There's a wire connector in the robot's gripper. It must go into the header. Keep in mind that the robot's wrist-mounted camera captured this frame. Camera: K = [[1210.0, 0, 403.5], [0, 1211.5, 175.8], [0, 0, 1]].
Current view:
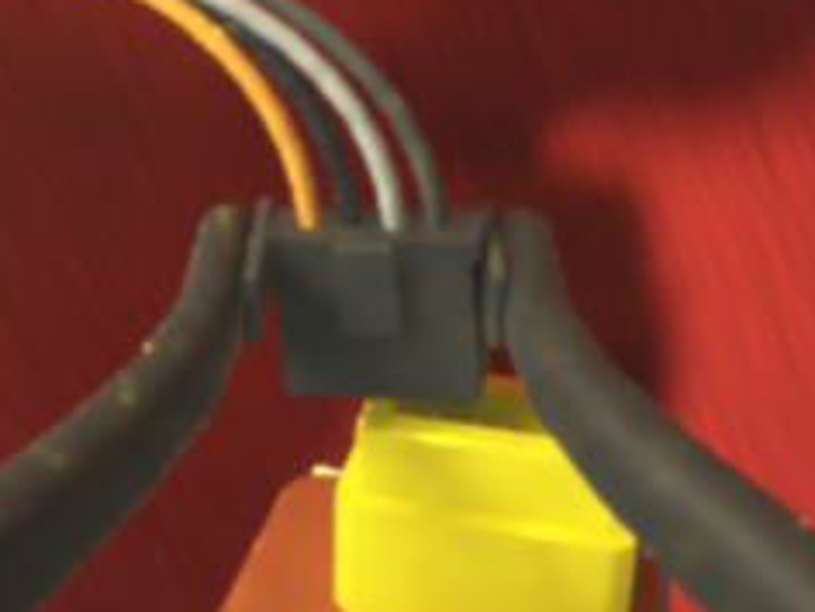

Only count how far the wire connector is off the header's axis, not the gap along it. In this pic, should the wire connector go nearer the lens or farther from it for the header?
Nearer
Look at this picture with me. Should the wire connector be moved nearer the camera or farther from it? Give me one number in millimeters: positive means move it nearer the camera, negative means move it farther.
+2 mm
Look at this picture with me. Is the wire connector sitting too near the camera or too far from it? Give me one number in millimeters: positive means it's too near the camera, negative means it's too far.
-2 mm
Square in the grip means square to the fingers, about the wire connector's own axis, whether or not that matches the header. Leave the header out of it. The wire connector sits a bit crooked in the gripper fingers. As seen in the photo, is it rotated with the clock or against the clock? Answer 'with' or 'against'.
with
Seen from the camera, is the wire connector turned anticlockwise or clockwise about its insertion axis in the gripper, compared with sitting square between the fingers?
Clockwise
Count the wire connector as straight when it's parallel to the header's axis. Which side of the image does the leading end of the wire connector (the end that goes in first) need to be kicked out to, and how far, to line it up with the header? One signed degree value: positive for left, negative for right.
6°
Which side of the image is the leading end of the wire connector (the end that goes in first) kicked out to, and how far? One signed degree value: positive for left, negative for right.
-6°
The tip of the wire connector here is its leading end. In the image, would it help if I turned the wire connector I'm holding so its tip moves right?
No
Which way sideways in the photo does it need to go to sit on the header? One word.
right
